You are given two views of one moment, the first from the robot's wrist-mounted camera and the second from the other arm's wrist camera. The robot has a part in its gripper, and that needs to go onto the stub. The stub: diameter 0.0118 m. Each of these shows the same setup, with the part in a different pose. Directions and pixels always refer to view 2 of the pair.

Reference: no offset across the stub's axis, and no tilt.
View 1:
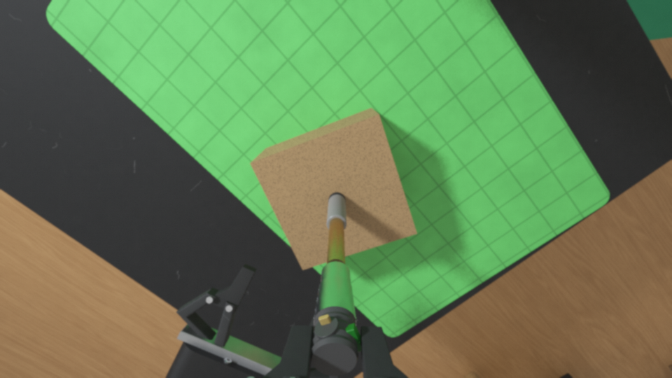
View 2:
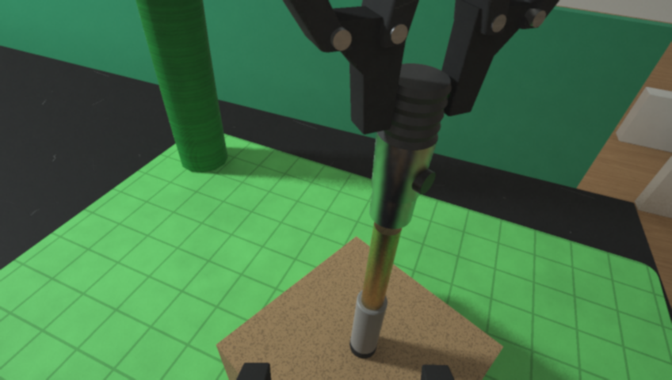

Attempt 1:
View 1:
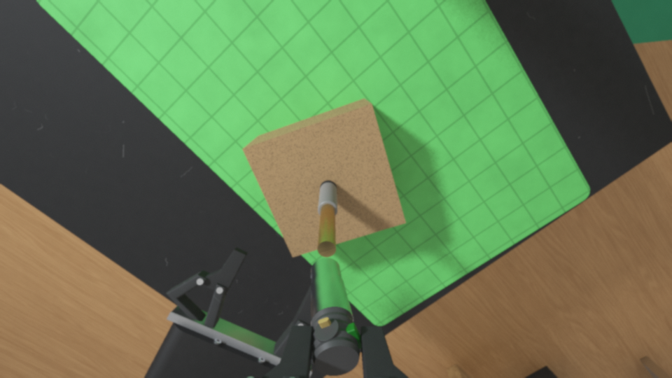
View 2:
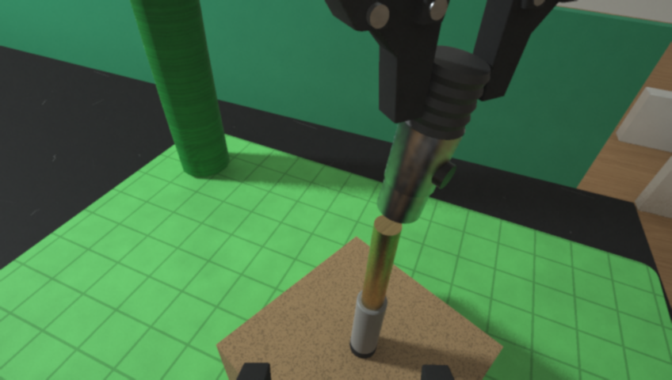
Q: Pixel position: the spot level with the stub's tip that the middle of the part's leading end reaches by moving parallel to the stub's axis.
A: [392, 232]
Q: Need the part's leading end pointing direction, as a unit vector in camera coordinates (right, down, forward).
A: [-0.18, 0.72, 0.66]

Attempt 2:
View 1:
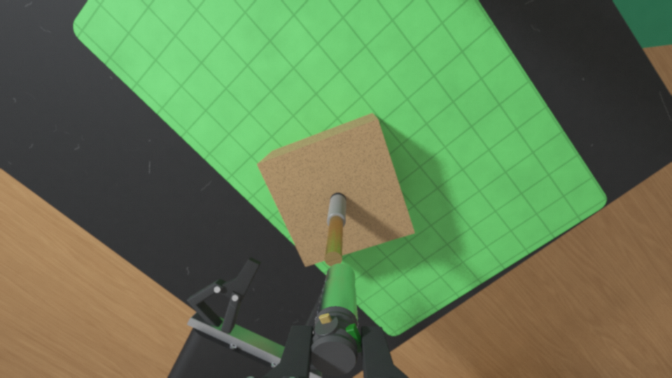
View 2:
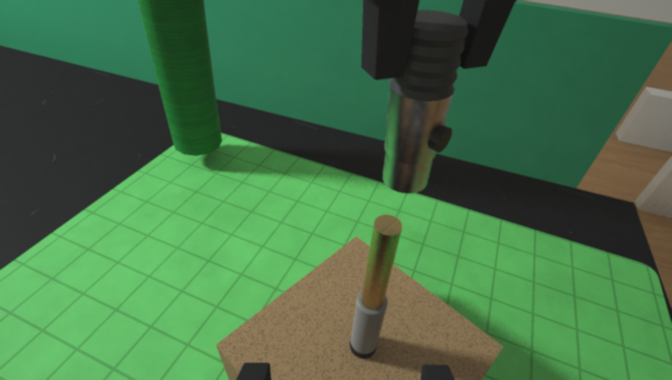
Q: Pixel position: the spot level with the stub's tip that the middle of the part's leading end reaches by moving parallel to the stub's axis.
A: [396, 217]
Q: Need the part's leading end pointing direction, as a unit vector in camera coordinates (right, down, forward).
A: [-0.03, 0.74, 0.67]
